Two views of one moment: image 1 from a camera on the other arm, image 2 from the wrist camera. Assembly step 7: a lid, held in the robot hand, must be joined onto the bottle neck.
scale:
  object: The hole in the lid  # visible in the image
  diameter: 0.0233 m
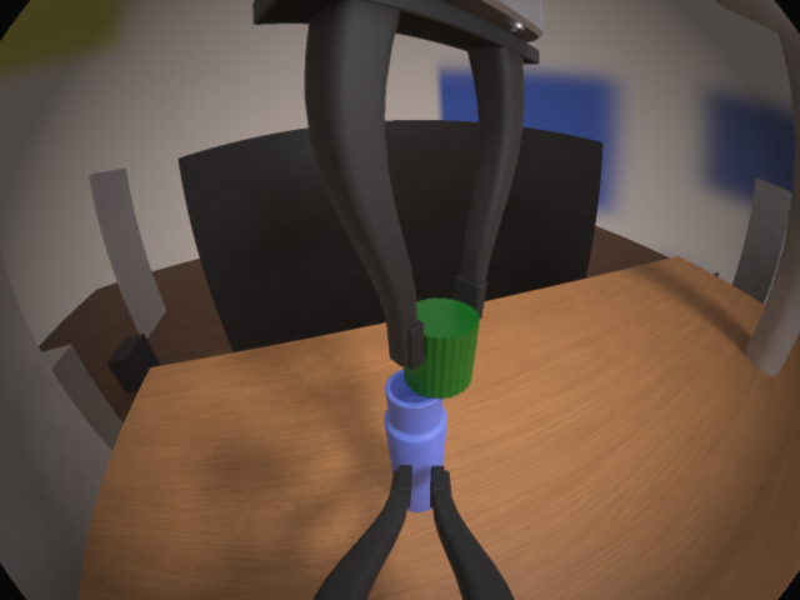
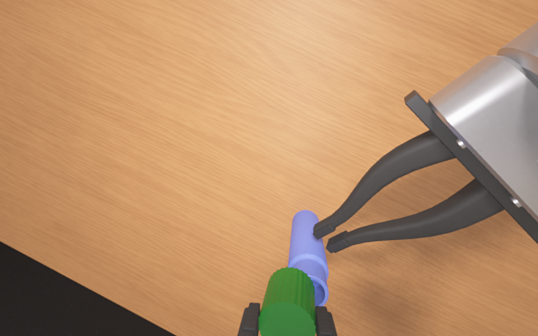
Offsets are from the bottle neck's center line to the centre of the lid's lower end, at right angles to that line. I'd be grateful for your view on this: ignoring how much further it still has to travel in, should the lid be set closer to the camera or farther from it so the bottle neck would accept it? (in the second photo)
farther
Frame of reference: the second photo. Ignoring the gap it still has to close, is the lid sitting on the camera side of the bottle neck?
Yes
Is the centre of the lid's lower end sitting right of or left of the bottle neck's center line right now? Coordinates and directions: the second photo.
Left
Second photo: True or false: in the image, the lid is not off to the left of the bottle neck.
False
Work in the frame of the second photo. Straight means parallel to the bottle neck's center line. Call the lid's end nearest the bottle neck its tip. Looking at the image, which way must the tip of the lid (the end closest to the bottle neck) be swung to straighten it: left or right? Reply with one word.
left
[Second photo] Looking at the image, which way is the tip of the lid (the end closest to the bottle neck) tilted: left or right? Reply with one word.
right
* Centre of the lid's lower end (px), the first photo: [437, 374]
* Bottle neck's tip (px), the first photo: [414, 385]
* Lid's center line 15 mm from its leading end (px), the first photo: [439, 344]
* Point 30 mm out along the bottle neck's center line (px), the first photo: [411, 320]
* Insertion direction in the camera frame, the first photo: [0.05, 0.87, 0.49]
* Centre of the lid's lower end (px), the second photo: [291, 288]
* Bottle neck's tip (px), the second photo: [308, 293]
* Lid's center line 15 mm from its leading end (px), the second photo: [288, 308]
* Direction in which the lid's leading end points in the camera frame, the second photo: [0.17, -0.16, 0.97]
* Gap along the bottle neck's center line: 0.6 mm
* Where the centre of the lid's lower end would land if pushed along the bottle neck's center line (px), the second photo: [291, 287]
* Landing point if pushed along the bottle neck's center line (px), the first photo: [437, 375]
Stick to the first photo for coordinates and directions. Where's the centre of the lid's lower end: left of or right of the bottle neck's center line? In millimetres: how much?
9.3 mm right
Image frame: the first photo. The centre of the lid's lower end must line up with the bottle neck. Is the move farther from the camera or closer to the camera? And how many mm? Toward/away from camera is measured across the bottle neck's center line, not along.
5.4 mm closer
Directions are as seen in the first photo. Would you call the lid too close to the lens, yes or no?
No
